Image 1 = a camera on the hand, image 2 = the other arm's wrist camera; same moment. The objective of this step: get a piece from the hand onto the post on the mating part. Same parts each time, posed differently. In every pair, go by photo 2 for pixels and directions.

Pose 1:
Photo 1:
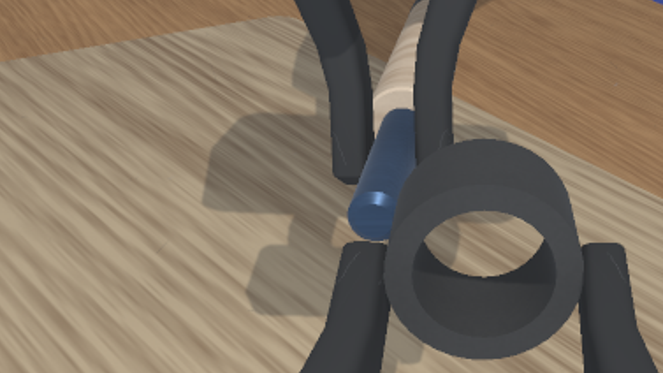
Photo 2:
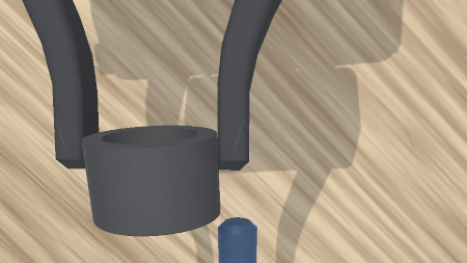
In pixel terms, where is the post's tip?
(237, 221)

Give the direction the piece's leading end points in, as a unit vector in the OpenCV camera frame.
[0.03, 0.93, 0.38]

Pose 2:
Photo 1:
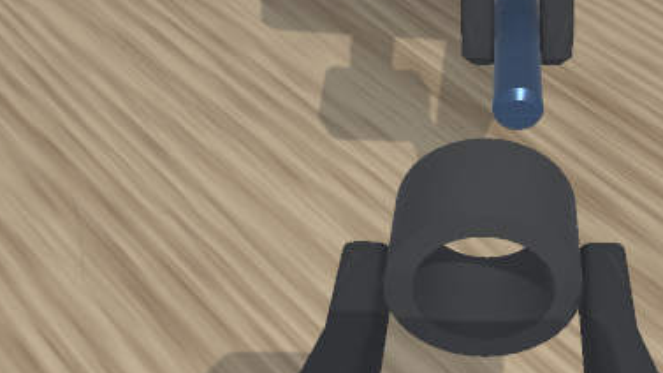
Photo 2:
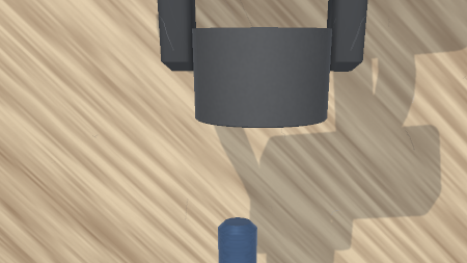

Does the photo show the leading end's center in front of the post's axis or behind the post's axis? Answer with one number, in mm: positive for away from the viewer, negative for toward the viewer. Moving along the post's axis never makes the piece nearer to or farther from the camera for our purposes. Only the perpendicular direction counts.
3.0

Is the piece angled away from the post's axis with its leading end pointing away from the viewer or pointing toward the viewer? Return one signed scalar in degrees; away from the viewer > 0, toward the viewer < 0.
0

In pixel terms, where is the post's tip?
(237, 221)

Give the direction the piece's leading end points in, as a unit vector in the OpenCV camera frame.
[0.00, 0.93, 0.38]

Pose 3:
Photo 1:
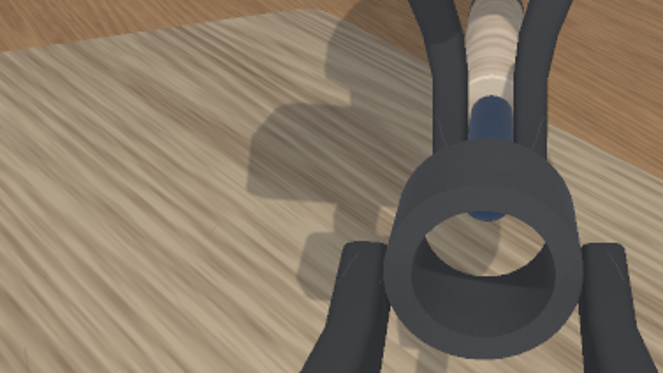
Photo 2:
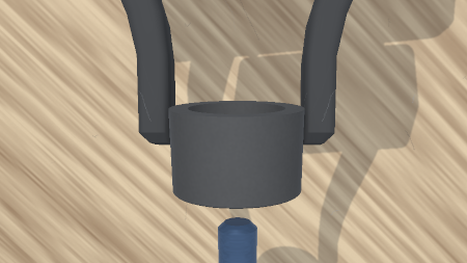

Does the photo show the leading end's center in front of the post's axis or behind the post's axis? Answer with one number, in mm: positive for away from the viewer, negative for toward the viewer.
0.0

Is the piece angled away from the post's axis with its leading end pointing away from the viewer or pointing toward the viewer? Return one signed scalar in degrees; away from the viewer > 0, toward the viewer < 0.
0

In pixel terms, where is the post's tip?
(237, 221)

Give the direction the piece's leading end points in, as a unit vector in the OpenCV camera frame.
[0.00, 0.93, 0.38]

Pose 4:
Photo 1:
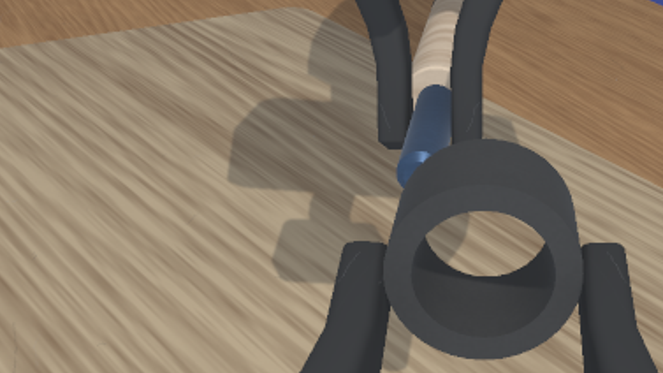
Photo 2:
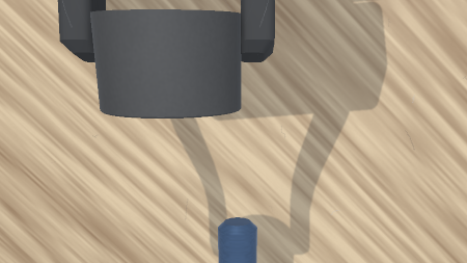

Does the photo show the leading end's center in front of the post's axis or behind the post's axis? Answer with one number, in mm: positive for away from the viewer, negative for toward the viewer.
-2.2

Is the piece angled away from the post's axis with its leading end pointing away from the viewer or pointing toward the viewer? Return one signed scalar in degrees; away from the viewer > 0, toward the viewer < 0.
0

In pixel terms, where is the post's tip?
(237, 221)

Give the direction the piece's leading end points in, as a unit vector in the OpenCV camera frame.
[0.00, 0.93, 0.38]
